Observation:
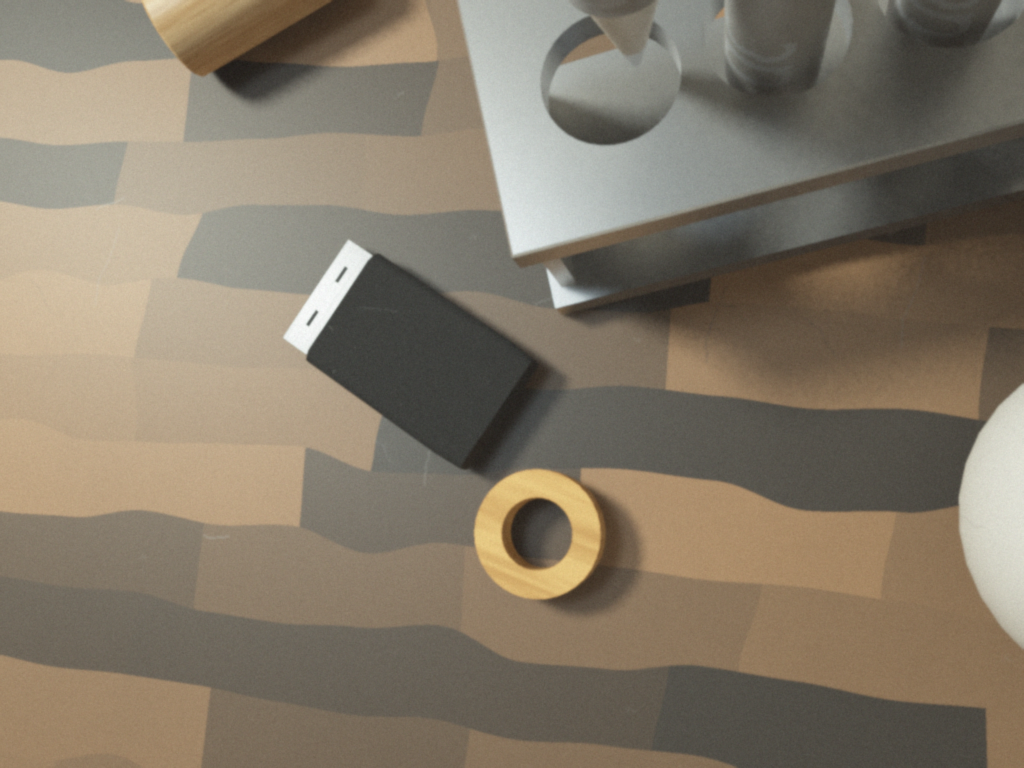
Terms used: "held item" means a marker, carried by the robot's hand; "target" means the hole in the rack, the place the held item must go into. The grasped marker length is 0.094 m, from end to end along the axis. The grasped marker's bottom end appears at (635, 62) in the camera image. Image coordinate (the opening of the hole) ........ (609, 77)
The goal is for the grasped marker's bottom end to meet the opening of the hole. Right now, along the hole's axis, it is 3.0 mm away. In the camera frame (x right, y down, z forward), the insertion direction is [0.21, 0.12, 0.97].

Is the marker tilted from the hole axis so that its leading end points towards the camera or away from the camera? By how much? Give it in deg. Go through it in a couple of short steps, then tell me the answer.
If it were straight, the marker would be seen about 25° from end-on
It's seen about 25° from end-on
Its tail end leans 25 - 25 = 0°
Answer: 0°
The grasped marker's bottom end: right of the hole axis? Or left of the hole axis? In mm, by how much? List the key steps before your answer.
Leading end at (635, 62), hole at (609, 77)
Gap along the axis ≈ 3.0 mm
Pushed straight in, it lands at (637, 71)
Its miss has a component of 28.7 px right
Scale that way ≈ 6.83 px/mm
Offset = 28.7 / 6.83 = 4.2 mm
Answer: Right, 4.2 mm
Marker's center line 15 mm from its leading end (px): (625, 12)
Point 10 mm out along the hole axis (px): (601, 47)
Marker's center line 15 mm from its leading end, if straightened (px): (625, 12)
